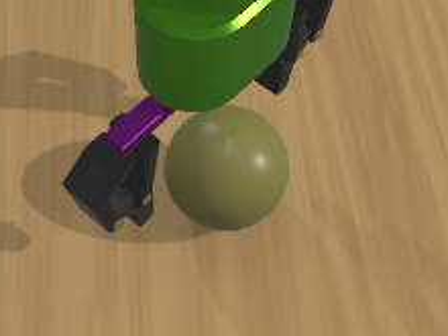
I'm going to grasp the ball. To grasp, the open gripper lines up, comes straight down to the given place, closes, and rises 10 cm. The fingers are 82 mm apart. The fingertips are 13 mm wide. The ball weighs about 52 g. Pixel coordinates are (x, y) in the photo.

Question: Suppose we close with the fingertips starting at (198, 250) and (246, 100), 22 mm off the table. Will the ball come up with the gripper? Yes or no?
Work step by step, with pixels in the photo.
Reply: Way in: clear.
The fingers overlap it by 33 mm from their tips.
Width at the pads: 54 mm
Once gripped, the pads press on it head-on.
Weight: about 52 g
Center of mass: (226, 168), 1 mm horizontally from the middle of where it's gripped
The pads can hold that.
Answer: Yes
